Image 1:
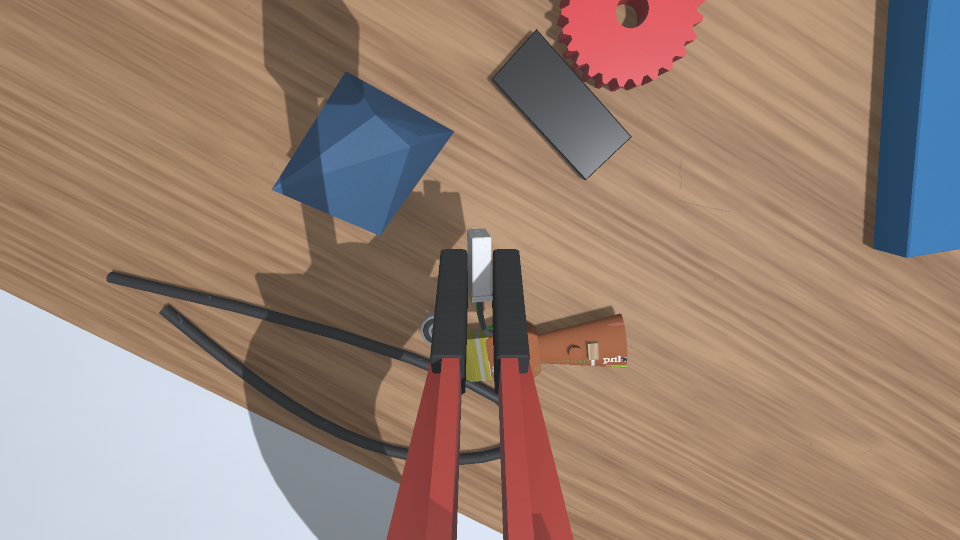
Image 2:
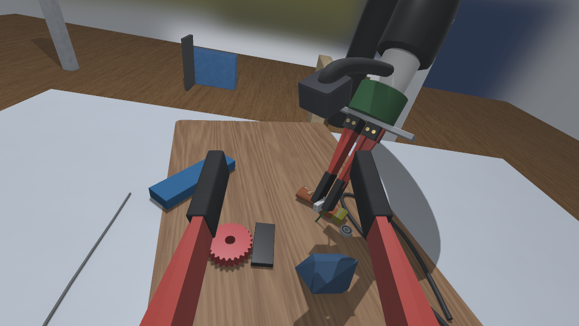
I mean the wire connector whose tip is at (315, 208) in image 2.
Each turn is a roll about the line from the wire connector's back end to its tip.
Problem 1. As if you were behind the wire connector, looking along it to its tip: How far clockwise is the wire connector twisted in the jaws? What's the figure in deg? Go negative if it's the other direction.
+10.3
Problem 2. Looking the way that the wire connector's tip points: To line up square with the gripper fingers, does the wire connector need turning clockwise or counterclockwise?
Counterclockwise
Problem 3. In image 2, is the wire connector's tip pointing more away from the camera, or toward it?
Toward
